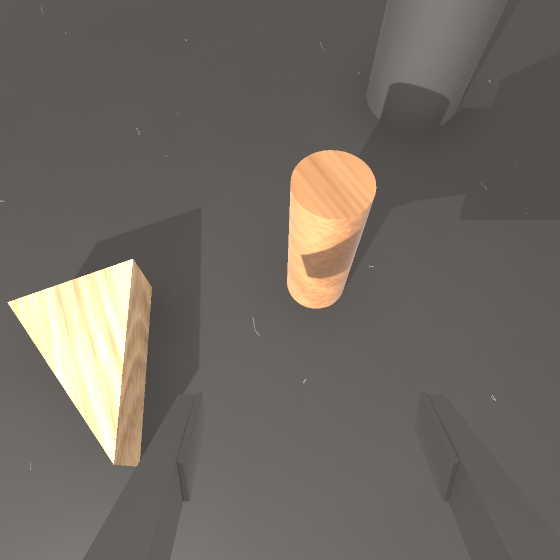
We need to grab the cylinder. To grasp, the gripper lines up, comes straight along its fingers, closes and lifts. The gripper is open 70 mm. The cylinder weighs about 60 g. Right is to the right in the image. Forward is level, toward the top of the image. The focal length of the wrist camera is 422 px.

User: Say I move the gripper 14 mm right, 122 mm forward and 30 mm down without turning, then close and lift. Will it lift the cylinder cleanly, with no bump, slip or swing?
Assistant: Yes.

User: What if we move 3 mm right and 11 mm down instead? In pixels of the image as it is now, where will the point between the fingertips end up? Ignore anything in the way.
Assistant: [316, 414]

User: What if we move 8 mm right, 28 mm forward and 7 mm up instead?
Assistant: [333, 322]
